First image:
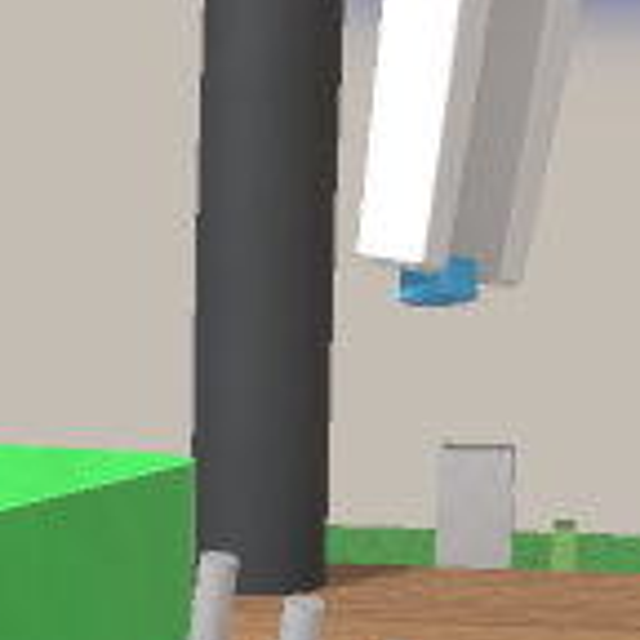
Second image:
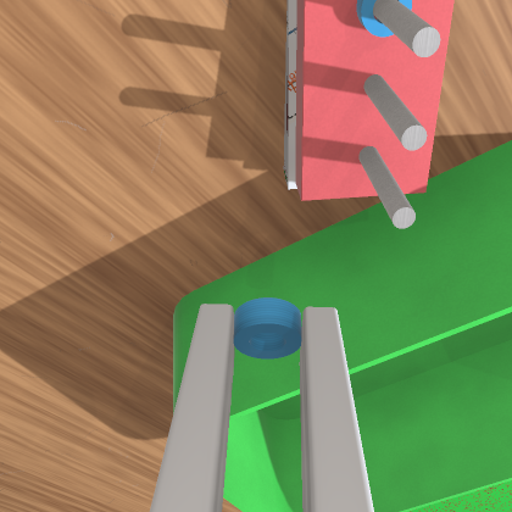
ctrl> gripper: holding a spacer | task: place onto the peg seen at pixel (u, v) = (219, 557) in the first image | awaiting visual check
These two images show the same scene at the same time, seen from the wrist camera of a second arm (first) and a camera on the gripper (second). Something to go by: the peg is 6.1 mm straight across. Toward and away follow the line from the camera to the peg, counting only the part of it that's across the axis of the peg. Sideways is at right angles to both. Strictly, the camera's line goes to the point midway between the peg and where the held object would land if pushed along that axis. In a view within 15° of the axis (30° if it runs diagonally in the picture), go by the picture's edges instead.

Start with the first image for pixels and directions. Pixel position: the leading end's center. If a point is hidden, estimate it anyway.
(439, 300)

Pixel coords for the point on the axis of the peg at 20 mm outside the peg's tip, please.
(235, 437)

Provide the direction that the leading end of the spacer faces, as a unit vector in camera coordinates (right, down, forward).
[0.03, 0.99, -0.13]

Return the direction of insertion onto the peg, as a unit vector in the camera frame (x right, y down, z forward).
[-0.12, 0.97, 0.21]

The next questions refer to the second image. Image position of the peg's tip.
(404, 218)

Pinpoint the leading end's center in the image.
(267, 315)

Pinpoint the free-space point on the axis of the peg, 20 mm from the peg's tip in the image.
(426, 257)

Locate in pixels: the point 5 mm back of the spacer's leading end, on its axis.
(267, 337)

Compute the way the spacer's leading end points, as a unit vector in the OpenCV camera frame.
[0.01, -0.87, 0.50]

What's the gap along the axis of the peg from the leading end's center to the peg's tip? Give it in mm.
43 mm

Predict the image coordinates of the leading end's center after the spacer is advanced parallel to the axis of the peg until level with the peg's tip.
(251, 218)

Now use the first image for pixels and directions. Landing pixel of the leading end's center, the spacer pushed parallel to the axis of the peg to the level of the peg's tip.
(401, 539)

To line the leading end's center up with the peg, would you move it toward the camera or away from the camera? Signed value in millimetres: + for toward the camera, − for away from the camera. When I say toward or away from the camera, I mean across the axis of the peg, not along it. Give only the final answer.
26

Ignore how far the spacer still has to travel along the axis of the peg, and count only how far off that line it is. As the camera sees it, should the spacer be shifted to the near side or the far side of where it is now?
the near side

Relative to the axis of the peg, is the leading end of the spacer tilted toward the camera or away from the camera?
Toward
